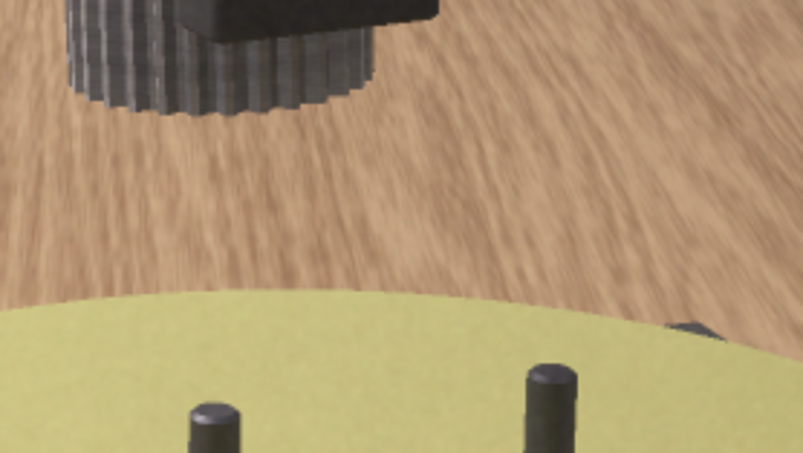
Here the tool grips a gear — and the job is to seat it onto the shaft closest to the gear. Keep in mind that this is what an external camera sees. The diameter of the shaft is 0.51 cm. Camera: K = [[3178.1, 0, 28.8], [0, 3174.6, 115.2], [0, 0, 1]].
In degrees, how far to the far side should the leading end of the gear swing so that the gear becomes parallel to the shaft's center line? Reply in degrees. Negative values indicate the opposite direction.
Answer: 0
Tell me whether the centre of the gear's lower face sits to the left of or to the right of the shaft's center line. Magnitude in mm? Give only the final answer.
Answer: 0 mm
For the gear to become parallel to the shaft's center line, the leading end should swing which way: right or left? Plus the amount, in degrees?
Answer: 3° left
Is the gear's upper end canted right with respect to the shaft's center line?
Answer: no
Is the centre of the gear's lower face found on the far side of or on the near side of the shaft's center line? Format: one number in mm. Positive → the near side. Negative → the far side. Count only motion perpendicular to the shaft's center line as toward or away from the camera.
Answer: 0
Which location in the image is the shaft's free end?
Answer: (215, 409)
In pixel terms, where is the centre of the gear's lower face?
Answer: (220, 75)
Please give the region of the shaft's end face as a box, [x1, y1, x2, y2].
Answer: [194, 402, 235, 417]
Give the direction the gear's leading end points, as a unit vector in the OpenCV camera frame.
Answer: [0.05, 0.96, 0.26]
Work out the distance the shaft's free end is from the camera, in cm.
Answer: 31.2 cm
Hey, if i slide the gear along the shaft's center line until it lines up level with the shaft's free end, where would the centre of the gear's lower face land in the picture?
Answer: (217, 410)
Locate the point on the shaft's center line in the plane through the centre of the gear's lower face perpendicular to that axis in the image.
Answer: (218, 75)
